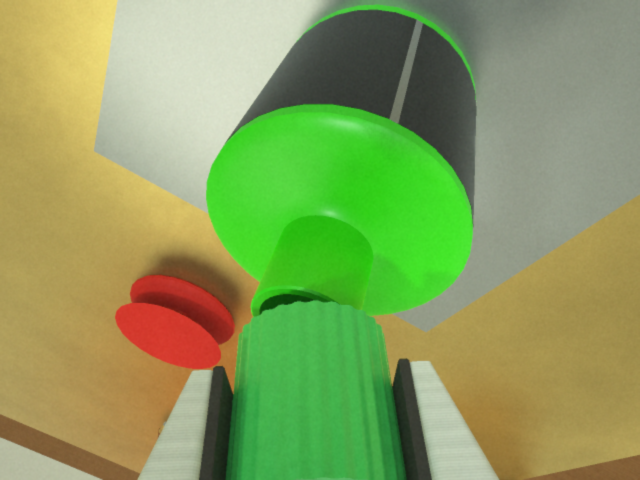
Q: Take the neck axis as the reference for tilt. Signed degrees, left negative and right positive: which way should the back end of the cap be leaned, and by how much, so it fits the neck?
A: -16°
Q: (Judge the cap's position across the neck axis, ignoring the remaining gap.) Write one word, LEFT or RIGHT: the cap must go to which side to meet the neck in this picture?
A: LEFT
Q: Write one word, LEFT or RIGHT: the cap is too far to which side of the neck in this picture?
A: RIGHT
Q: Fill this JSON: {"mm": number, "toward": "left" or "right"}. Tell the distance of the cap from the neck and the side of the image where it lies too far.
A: {"mm": 3, "toward": "right"}
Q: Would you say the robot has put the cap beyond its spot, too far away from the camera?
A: No
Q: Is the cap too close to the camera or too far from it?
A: Too close
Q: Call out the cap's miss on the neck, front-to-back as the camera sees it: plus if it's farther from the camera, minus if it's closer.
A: -1 mm
